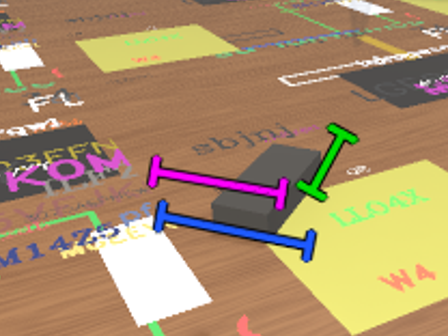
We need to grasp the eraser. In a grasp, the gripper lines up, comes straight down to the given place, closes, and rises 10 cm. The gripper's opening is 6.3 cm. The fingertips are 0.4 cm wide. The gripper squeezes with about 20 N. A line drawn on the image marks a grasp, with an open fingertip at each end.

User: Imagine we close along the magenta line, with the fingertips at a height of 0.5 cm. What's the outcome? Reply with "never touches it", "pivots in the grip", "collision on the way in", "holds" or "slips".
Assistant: collision on the way in
